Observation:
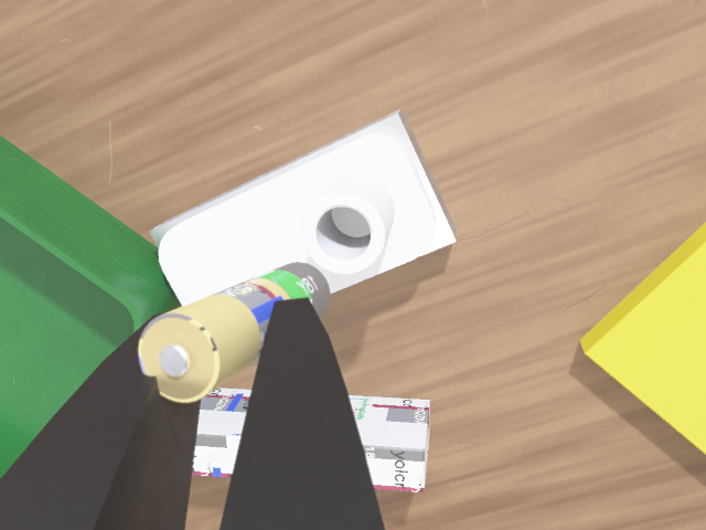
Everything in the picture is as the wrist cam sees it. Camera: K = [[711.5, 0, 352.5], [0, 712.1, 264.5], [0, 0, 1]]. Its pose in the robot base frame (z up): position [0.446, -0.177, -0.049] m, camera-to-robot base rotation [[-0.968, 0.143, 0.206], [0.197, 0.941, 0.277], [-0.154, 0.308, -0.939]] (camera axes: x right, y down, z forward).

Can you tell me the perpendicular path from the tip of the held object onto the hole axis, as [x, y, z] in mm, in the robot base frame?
[-3.1, -1.9, 0.0]
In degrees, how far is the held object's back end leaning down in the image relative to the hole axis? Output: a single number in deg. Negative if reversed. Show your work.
Tip at (300, 293)
50 mm back along its center line: (176, 358)
If it were straight, that would be at (228, 406)
The difference has a component of 40.3 px up in the image
At about 5.87 px/mm, that's 40.3 / 5.87 = 6.9 mm
Its back end leans asin(6.9 / 50) = 8° that way, so its tip points down in the image
Answer: -8
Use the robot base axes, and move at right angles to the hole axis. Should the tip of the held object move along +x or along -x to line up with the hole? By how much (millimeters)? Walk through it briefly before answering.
Move right ≈ 2.7 mm, along [-0.98, 0.20, 0.00]
Move down in the image ≈ -2.5 mm, along [0.20, 0.98, 0.00]
x: 2.7 × -0.98 + -2.5 × 0.2 = -3.1 mm
Answer: -x, 3.1 mm
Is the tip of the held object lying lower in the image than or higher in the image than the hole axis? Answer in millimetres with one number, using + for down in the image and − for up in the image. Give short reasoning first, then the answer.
Tip at (300, 293), hole at (342, 234)
Gap along the axis ≈ 39.4 mm
Pushed straight in, it lands at (332, 243)
Its miss has a component of 8.9 px down in the image
Scale that way ≈ 3.56 px/mm
Offset = 8.9 / 3.56 = 2.5 mm
Answer: 2.5
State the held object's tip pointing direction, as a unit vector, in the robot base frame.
[-0.13, 0.17, -0.98]
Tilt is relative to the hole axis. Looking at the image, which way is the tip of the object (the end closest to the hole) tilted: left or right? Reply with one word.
right
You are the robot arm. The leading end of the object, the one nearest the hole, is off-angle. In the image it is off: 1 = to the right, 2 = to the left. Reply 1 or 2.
1
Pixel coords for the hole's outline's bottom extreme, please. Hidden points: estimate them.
(342, 261)
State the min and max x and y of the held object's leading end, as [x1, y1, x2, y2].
[270, 261, 331, 325]
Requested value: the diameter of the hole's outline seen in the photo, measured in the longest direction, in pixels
56 px
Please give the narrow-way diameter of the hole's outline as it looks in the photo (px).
53 px
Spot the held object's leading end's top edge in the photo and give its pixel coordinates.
(301, 261)
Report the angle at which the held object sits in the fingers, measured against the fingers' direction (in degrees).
35 deg
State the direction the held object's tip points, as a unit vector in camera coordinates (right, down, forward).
[0.31, -0.16, 0.94]
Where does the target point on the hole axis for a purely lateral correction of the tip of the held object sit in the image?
(312, 283)
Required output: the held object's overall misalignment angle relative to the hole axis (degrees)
12 deg
